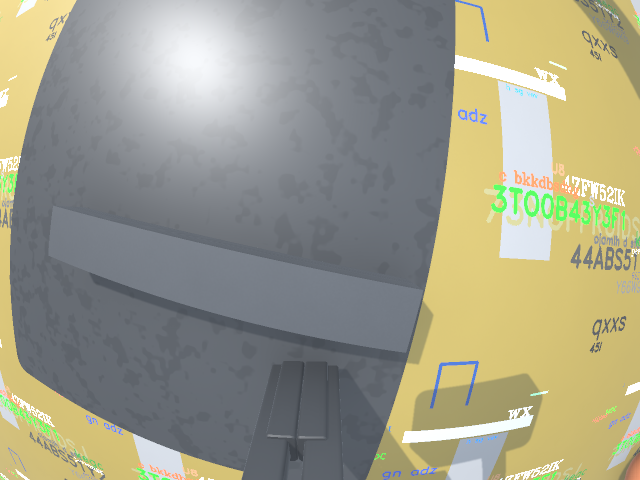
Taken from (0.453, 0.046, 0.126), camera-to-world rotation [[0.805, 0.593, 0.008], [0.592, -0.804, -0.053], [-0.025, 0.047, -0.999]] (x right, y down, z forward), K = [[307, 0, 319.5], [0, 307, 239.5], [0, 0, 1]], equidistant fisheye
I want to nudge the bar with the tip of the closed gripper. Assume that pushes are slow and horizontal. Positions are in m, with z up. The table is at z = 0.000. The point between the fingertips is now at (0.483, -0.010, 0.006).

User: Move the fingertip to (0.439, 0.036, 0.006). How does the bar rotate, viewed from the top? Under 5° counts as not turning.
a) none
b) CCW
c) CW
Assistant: b

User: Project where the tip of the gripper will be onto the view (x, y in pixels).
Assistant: (284, 225)

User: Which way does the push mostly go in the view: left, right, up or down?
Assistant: up

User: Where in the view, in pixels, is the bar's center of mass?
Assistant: (203, 269)

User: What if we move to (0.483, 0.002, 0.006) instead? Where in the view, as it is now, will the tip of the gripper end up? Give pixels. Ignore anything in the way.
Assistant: (322, 353)
